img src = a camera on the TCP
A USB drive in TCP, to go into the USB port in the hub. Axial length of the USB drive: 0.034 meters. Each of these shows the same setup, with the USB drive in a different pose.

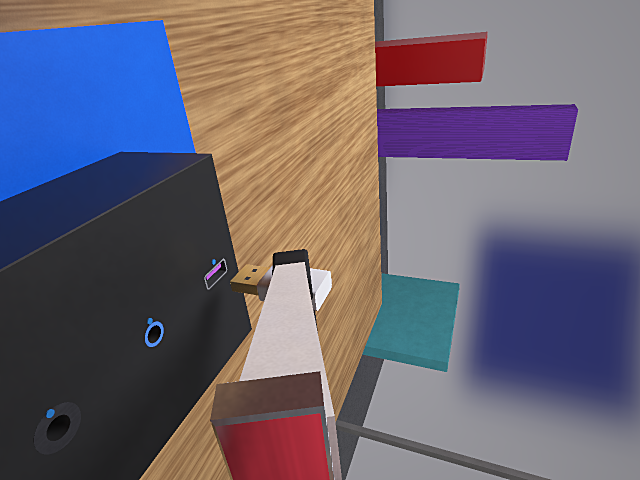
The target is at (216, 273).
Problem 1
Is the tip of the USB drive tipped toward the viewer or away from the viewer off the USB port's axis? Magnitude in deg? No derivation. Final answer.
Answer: 0 degrees
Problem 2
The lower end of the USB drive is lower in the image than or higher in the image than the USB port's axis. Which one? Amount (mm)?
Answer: 0.0 mm
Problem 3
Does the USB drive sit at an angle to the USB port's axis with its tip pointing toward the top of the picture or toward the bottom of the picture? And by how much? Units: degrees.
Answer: 0 degrees
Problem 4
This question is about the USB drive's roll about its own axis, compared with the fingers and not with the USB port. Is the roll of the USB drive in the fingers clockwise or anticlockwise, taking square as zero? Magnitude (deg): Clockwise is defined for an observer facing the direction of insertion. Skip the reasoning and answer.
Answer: 0 degrees
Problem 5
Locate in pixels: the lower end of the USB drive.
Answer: (239, 277)

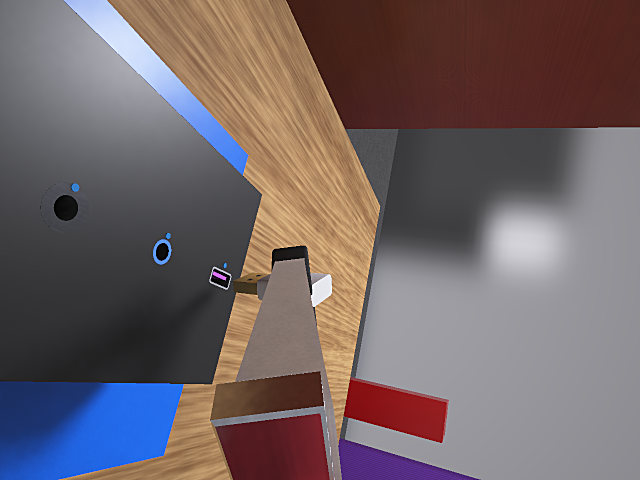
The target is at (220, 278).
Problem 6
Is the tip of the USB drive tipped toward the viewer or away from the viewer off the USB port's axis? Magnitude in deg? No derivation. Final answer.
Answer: away, 8 degrees
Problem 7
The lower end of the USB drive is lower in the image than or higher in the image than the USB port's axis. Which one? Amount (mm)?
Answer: 0.0 mm
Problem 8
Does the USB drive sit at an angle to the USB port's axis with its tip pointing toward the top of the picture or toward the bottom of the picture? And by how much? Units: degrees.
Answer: down, 3 degrees
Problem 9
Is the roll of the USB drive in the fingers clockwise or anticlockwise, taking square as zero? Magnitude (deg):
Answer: clockwise, 16 degrees
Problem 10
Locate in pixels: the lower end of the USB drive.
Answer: (243, 282)

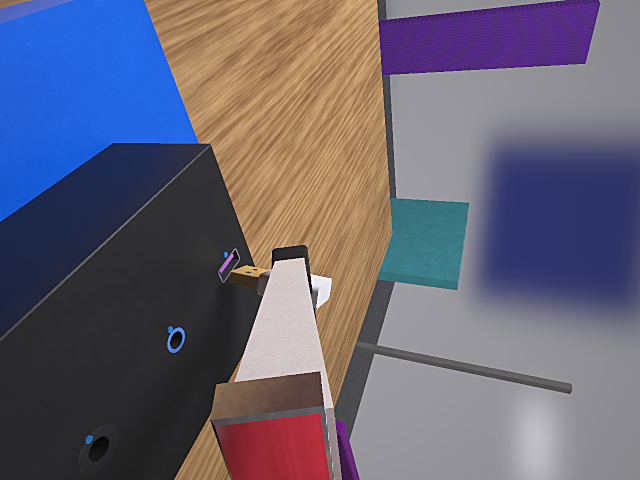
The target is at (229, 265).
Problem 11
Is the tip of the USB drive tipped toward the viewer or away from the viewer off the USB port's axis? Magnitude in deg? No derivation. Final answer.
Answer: toward, 4 degrees
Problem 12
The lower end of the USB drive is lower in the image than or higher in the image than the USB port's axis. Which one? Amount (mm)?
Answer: lower, 2.7 mm
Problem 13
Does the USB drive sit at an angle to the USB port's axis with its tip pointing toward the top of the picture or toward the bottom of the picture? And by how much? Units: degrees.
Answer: up, 4 degrees
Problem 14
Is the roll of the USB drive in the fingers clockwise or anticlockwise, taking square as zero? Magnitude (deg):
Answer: clockwise, 22 degrees
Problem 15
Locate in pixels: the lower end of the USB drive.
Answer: (237, 273)

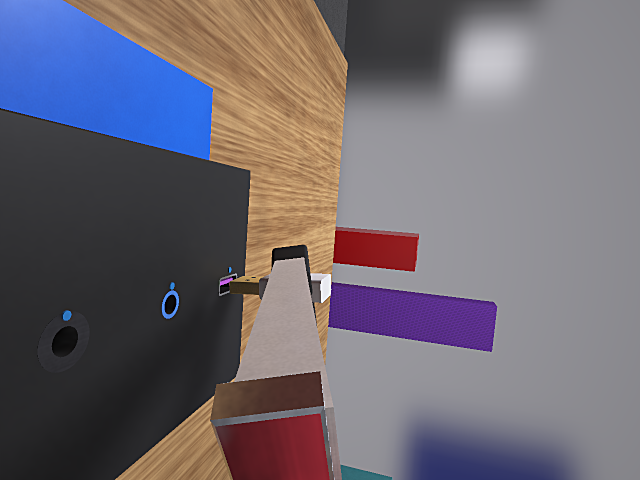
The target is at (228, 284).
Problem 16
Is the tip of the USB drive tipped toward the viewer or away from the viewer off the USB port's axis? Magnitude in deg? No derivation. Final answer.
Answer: away, 1 degree
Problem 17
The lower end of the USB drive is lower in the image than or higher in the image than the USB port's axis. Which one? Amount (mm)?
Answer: higher, 0.3 mm
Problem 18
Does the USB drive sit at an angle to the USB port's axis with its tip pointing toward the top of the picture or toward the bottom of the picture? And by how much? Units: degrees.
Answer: down, 5 degrees
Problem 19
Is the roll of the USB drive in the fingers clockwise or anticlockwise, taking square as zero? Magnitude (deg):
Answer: clockwise, 24 degrees
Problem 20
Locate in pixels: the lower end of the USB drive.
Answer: (236, 284)

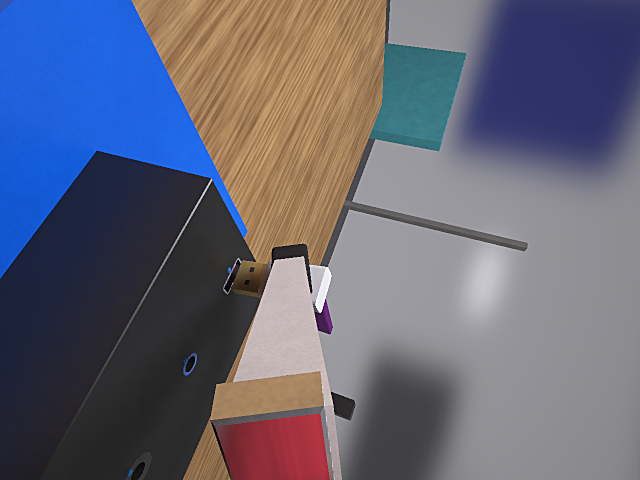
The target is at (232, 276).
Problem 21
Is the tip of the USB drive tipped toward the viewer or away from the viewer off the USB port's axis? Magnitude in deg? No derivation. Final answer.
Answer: away, 8 degrees
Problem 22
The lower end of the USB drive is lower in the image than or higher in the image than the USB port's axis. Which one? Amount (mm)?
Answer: higher, 0.4 mm
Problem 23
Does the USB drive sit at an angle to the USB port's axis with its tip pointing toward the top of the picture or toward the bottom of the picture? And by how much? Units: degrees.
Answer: down, 7 degrees
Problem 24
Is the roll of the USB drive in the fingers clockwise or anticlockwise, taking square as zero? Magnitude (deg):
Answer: anticlockwise, 29 degrees
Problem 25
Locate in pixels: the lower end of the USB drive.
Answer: (238, 276)

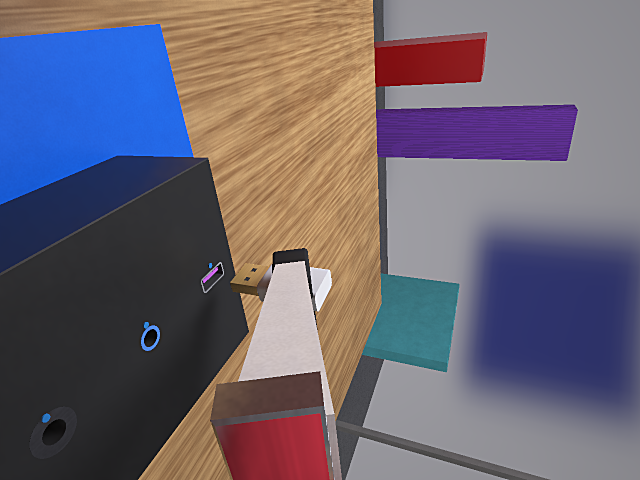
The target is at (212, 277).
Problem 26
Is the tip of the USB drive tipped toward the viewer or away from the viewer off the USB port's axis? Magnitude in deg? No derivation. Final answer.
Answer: 0 degrees
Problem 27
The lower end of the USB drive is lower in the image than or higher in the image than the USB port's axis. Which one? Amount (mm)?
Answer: higher, 1.6 mm
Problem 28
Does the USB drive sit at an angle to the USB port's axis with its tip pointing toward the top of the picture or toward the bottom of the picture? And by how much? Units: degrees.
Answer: 0 degrees
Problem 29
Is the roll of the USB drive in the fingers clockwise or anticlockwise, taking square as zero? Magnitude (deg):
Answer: anticlockwise, 6 degrees
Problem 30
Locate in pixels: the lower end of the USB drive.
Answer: (238, 277)

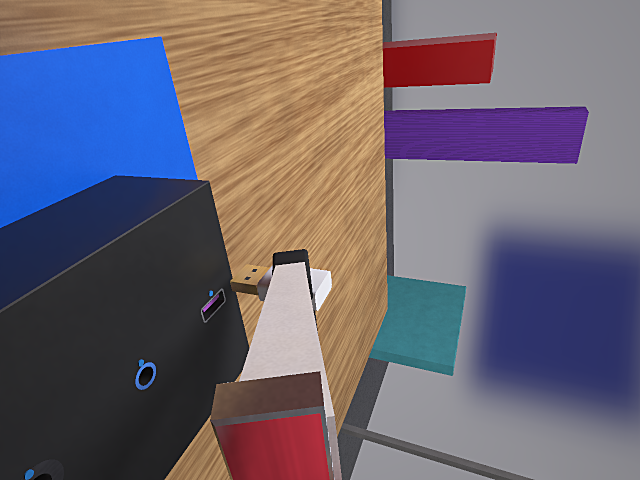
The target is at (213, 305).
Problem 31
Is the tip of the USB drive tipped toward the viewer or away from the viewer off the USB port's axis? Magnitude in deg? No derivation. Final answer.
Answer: toward, 1 degree
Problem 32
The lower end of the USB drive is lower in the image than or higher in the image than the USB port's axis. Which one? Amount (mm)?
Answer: higher, 11.8 mm
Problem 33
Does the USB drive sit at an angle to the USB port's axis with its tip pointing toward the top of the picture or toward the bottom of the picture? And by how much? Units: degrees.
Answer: down, 1 degree
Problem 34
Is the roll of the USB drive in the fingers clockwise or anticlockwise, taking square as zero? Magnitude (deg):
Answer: 0 degrees
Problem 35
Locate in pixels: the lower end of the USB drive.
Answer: (239, 277)

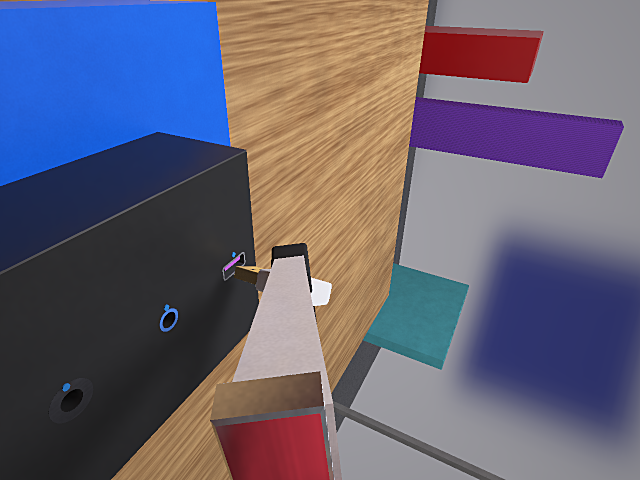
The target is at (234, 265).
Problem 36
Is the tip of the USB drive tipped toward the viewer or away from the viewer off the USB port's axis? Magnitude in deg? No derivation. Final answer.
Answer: away, 9 degrees
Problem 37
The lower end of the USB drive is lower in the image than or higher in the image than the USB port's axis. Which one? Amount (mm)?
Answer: lower, 0.8 mm
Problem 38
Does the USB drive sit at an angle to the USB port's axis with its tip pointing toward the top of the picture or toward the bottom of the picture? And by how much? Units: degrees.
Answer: down, 2 degrees
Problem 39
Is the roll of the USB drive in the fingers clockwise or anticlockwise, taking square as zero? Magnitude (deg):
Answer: clockwise, 32 degrees
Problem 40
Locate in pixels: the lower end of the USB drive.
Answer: (245, 271)
